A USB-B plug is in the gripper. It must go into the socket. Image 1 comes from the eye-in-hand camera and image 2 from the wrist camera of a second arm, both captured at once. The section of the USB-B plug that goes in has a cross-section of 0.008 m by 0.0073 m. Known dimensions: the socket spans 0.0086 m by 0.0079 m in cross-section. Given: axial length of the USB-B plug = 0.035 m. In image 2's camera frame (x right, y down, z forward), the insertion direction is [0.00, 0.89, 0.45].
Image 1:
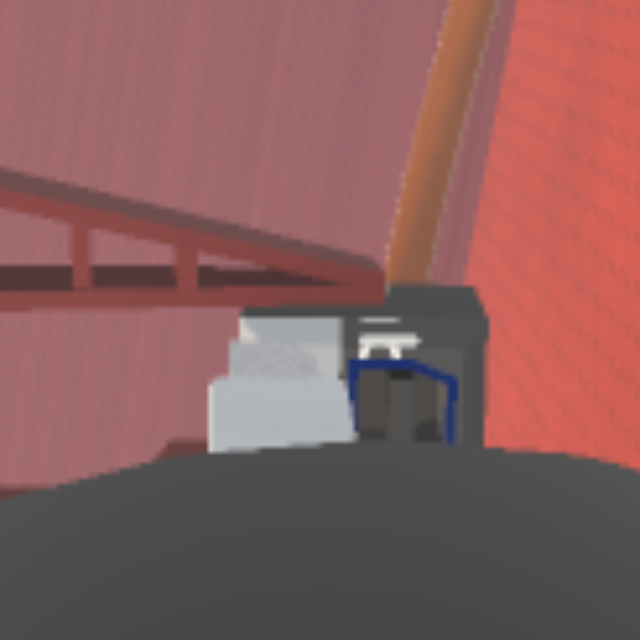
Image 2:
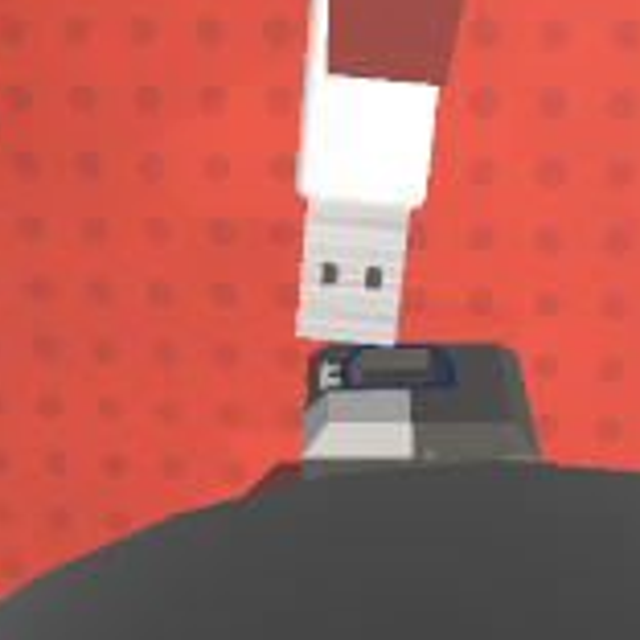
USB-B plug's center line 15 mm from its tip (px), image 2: (363, 150)
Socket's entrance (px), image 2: (397, 365)
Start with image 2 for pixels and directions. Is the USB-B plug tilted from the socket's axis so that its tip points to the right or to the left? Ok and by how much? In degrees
Left, 6 degrees
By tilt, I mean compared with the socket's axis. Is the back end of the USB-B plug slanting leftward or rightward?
It slants rightward.
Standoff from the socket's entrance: 8.3 mm
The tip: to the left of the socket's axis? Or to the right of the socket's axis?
Left
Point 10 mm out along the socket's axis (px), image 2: (397, 262)
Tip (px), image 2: (345, 328)
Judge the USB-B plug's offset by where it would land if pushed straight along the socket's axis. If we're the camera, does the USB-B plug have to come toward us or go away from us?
away from us
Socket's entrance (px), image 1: (401, 416)
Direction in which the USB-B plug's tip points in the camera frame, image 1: [-0.04, -0.34, 0.94]
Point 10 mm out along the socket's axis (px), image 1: (406, 445)
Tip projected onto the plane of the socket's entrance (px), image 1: (274, 364)
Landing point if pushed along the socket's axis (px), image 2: (346, 418)
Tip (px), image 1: (272, 385)
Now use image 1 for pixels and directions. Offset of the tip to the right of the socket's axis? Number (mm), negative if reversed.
-11.2
